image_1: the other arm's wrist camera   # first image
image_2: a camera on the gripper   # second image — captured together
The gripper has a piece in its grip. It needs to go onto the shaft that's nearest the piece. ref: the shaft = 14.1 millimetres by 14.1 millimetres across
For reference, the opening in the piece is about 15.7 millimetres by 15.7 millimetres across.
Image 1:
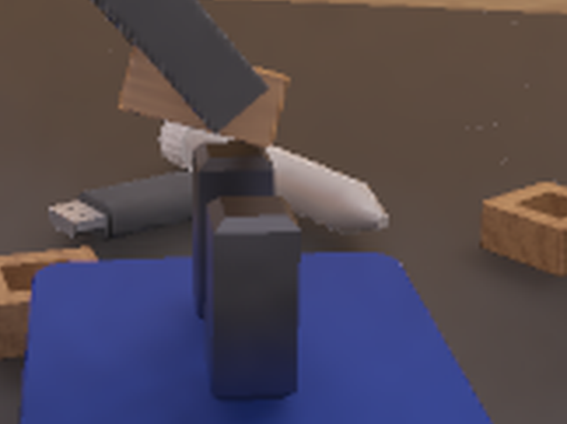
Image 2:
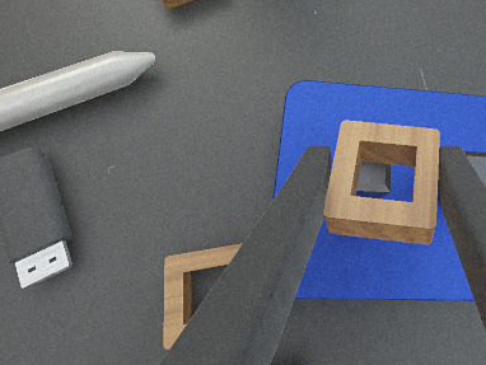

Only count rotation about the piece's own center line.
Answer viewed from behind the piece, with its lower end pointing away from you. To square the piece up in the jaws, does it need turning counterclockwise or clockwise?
Counterclockwise
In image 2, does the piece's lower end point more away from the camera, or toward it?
Away
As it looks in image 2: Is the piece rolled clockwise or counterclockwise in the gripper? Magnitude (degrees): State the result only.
Clockwise, 6 deg
